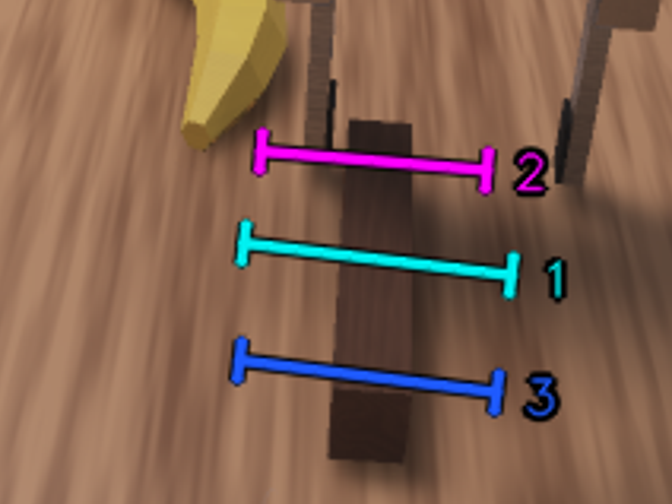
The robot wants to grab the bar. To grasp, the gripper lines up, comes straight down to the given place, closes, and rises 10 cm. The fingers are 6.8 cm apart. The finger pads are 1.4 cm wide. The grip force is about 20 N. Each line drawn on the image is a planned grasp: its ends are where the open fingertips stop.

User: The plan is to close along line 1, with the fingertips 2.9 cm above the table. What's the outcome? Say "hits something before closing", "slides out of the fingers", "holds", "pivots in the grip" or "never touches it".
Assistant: never touches it
